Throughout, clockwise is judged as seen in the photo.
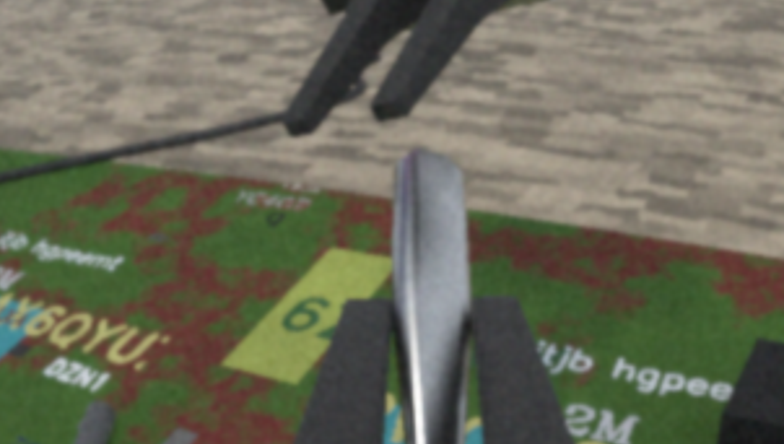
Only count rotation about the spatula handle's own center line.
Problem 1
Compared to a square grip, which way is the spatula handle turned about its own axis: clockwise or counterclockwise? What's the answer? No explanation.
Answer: clockwise
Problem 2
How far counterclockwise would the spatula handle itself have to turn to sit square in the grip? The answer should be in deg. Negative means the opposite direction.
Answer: 23
